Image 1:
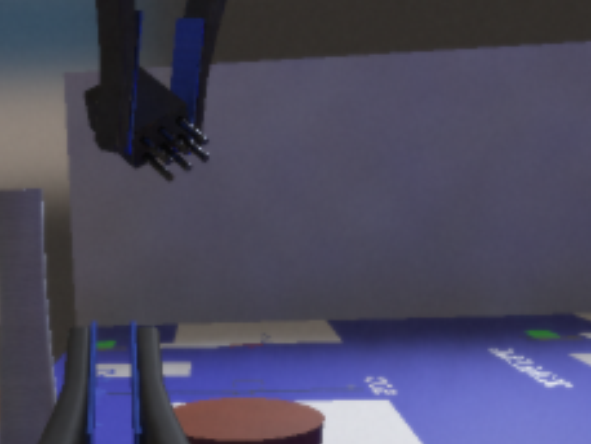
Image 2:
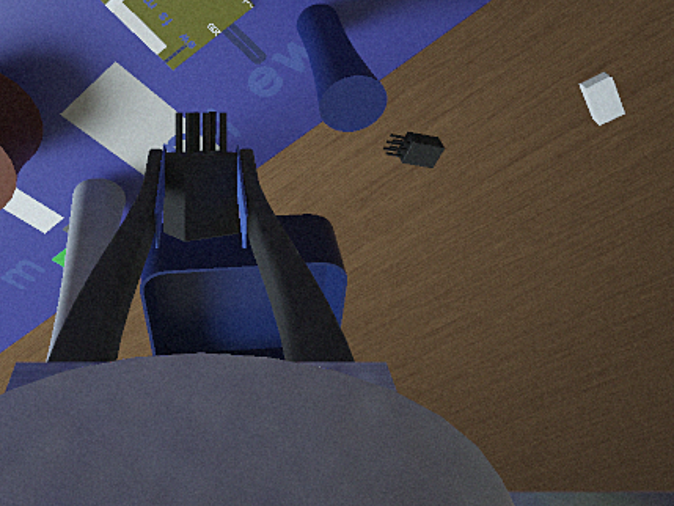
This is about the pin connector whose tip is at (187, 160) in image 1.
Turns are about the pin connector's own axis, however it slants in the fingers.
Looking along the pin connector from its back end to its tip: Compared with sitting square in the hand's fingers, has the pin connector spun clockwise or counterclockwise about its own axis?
clockwise
